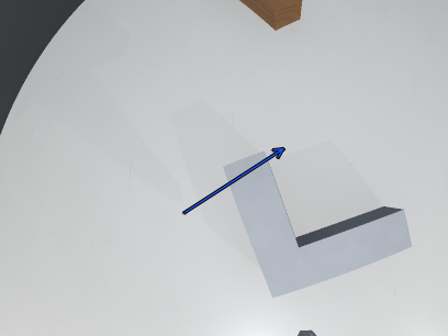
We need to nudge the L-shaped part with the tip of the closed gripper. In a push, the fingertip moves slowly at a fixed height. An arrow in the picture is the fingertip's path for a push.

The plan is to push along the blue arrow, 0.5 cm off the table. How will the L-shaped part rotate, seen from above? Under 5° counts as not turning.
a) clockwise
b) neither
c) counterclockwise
a
